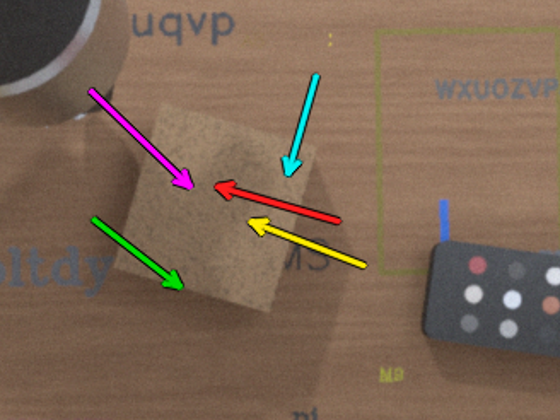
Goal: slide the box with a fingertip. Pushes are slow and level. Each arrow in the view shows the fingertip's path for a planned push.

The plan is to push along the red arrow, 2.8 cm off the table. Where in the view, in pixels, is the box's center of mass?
(218, 211)

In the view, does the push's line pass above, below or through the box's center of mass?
Above it

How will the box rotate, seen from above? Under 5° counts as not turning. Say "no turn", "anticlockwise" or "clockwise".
anticlockwise
